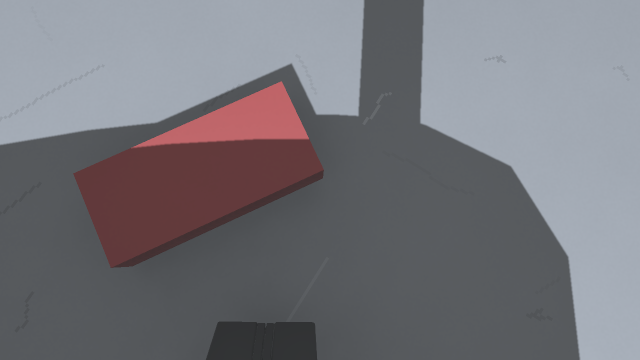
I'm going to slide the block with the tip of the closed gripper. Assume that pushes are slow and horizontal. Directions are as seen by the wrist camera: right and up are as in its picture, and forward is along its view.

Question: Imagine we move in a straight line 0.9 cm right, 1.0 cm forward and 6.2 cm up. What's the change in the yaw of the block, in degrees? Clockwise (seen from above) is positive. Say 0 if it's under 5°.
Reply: -43

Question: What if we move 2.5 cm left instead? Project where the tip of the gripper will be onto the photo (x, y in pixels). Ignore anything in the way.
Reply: (155, 354)
